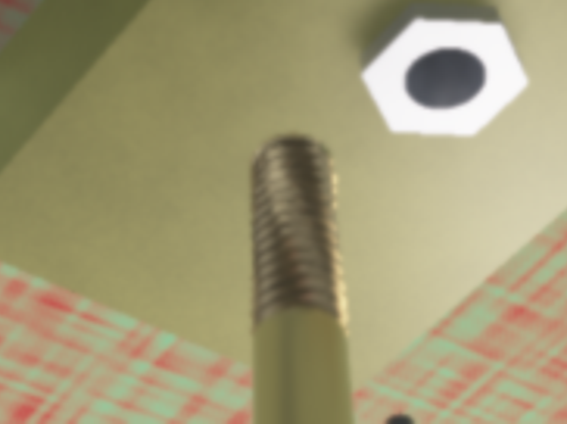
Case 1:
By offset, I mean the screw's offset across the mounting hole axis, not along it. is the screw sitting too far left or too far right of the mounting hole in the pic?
too far left

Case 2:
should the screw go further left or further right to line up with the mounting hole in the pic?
further right
